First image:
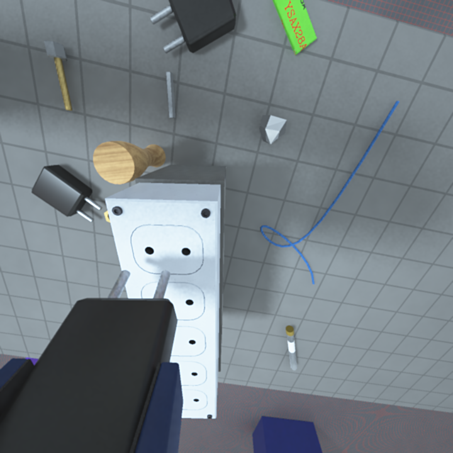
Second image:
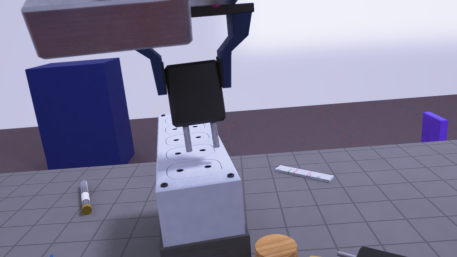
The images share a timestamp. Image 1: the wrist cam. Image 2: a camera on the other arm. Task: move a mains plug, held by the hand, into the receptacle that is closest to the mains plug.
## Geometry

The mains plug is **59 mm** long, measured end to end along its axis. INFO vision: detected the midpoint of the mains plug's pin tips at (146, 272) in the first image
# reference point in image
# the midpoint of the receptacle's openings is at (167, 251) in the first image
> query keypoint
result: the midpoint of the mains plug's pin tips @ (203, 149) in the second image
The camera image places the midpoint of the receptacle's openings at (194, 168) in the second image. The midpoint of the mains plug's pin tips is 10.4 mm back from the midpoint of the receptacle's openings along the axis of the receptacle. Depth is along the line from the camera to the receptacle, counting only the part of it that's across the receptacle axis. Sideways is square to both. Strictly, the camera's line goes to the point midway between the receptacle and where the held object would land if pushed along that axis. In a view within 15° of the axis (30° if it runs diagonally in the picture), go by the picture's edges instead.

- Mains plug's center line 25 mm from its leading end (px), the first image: (125, 325)
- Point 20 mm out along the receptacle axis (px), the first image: (154, 275)
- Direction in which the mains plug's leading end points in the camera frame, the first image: [-0.01, -0.61, 0.79]
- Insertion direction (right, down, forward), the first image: [0.01, -0.40, 0.92]
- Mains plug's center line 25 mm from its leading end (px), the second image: (197, 113)
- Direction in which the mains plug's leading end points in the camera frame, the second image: [0.14, 0.99, 0.05]
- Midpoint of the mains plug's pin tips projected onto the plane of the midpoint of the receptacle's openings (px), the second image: (204, 163)
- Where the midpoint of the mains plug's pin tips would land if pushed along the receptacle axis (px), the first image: (153, 260)
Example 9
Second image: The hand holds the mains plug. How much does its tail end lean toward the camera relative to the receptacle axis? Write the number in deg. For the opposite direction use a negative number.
-14
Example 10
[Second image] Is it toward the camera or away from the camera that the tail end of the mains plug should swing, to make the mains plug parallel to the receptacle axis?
Toward
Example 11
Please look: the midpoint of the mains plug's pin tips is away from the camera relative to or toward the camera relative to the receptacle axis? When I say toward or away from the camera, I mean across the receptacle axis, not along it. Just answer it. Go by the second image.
Away
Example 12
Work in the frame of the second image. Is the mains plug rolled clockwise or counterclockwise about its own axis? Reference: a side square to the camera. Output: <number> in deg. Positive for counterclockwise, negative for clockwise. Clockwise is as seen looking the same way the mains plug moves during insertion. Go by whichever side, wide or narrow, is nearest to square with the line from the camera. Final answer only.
4
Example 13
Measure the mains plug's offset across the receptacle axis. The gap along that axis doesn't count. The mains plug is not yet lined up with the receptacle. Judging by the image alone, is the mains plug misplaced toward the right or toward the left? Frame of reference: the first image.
Toward the left
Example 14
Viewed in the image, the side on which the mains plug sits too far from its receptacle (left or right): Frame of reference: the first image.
Left
